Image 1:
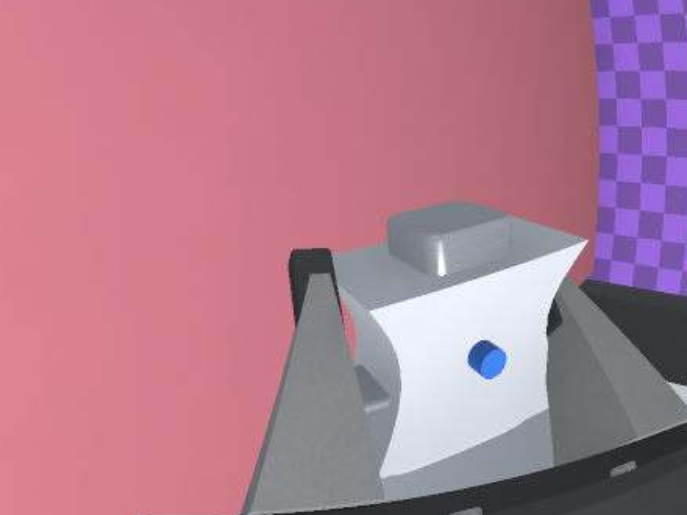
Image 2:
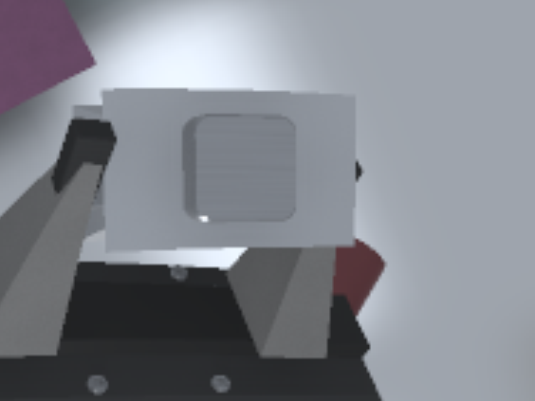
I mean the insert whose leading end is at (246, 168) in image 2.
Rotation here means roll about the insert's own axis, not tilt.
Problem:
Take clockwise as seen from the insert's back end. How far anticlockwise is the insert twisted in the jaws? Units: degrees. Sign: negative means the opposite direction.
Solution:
-6
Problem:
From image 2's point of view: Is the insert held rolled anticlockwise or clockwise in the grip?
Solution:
Anticlockwise
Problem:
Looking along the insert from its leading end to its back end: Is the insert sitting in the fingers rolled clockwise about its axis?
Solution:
No
